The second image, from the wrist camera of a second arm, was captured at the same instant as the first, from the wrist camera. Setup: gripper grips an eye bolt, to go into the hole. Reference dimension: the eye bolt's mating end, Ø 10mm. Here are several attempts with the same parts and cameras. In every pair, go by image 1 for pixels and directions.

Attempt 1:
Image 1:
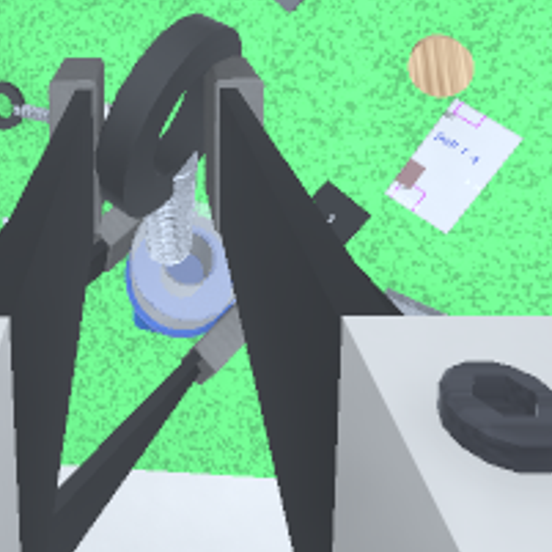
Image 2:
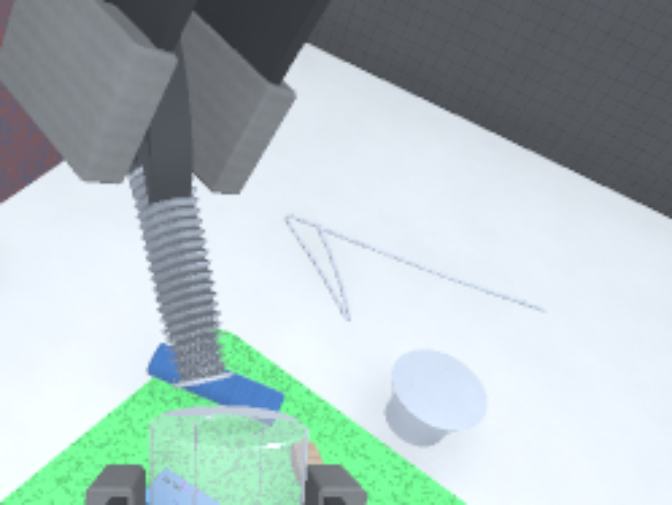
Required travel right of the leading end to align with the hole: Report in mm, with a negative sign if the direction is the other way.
+5
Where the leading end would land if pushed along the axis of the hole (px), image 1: (166, 251)

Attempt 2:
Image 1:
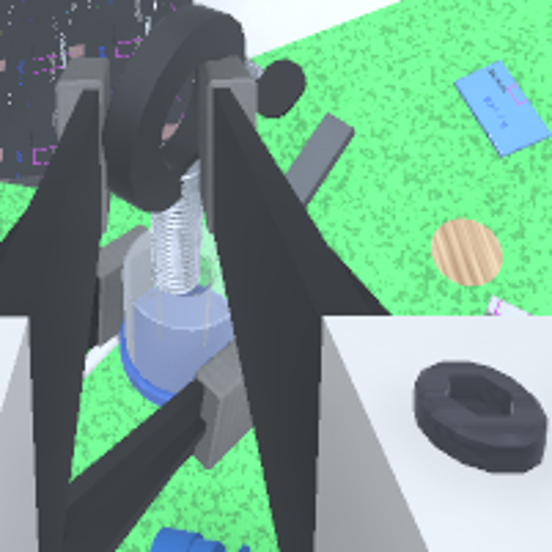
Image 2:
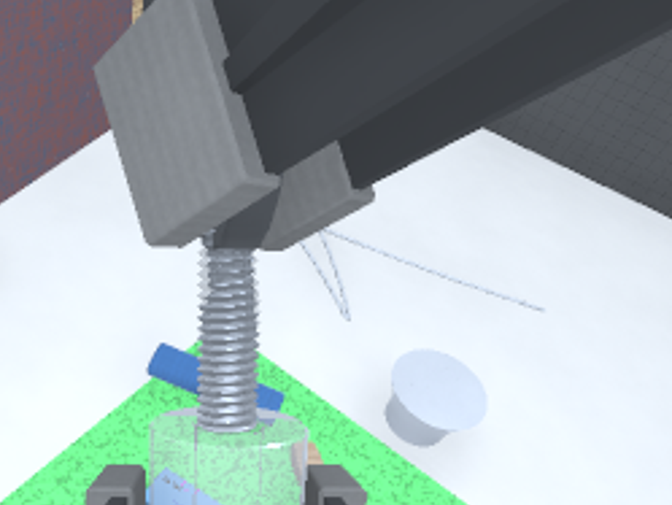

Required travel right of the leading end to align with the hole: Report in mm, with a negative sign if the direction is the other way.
+2
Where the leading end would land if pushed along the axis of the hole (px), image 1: (175, 275)

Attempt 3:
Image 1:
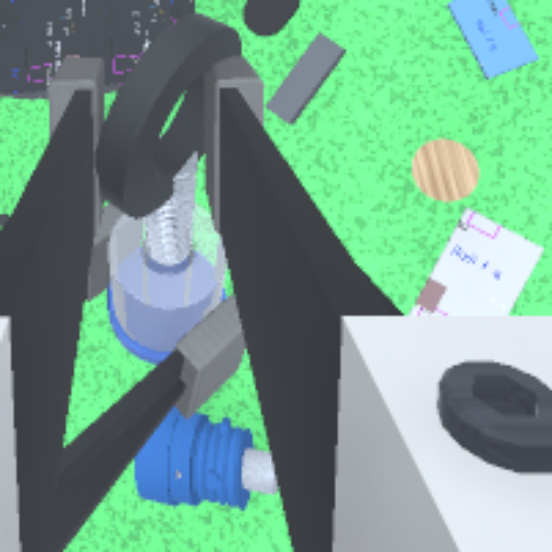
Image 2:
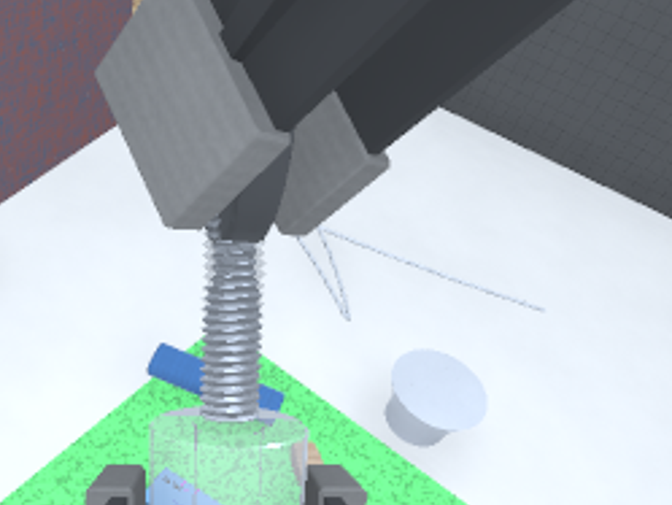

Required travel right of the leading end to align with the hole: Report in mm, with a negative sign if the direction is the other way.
0
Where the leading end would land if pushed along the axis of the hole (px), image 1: (168, 247)
